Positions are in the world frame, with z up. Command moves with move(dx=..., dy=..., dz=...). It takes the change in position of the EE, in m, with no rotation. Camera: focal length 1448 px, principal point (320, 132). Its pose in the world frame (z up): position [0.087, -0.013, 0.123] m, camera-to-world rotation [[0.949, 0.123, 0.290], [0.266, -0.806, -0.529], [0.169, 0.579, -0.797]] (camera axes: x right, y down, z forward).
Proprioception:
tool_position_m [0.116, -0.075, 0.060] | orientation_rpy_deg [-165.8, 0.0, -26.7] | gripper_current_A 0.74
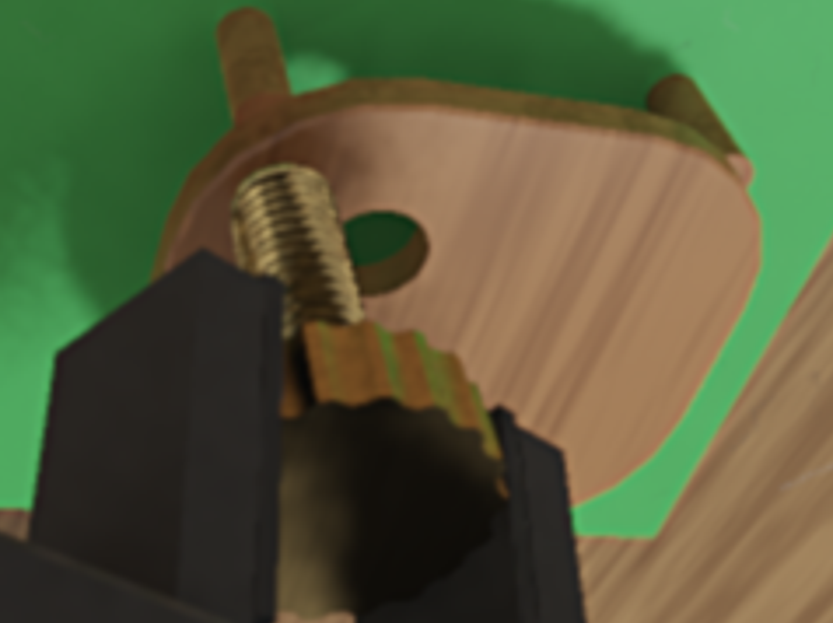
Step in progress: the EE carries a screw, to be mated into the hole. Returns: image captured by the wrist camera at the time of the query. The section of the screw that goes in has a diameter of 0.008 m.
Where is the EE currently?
[0.116, -0.075, 0.060]

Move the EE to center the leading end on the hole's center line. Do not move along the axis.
move(dx=0.009, dy=-0.005, dz=0.000)

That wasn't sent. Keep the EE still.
move(dx=0.000, dy=0.000, dz=0.000)
